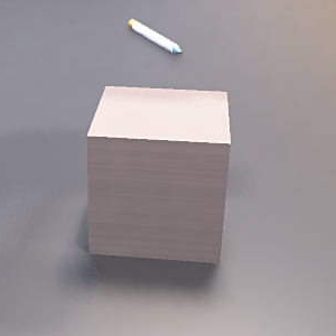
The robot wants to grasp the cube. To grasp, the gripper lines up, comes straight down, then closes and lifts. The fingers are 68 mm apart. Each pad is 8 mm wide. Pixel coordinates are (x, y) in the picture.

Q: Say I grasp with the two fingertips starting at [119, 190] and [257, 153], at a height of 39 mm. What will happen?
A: It slips out as the fingers close.
